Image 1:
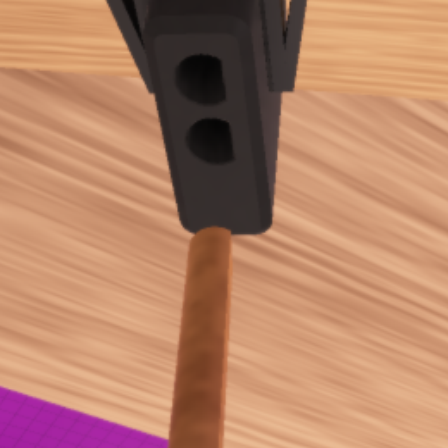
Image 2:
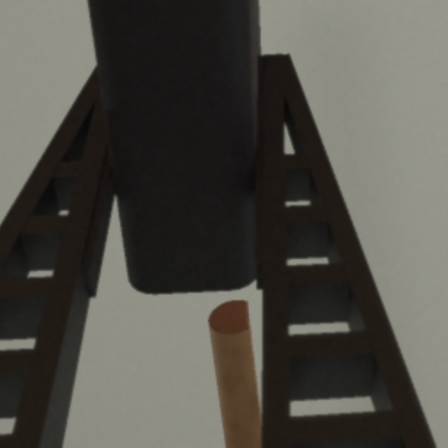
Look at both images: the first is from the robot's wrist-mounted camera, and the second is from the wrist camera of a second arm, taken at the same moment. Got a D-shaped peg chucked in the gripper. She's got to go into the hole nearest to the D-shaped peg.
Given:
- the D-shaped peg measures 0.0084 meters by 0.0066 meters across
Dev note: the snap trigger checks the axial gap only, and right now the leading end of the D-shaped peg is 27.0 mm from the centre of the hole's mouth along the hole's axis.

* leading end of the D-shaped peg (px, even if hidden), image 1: [216, 248]
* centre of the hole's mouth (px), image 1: [214, 142]
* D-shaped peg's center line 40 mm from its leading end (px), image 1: [203, 423]
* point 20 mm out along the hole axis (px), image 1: [203, 223]
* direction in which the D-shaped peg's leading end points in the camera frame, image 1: [-0.05, -0.69, 0.72]
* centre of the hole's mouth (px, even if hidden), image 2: [207, 184]
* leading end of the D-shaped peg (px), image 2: [233, 314]
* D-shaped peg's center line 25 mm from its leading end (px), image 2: [248, 432]
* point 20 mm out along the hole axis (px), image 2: [214, 279]
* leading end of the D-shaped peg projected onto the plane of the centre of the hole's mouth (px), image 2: [225, 189]
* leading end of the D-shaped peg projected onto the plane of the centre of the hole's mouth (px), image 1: [229, 135]
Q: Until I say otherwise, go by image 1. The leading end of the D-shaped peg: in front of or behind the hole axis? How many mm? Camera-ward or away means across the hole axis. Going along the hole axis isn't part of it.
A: in front, 1.8 mm
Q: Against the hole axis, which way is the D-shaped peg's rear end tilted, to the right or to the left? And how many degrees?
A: right, 1°
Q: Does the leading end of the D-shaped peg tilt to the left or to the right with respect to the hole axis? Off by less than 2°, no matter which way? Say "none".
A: none
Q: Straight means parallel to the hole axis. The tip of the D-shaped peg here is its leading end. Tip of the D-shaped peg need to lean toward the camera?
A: Yes
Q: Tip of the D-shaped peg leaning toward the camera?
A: No
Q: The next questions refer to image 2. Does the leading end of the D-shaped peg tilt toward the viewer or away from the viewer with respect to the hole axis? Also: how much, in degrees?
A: away, 11°
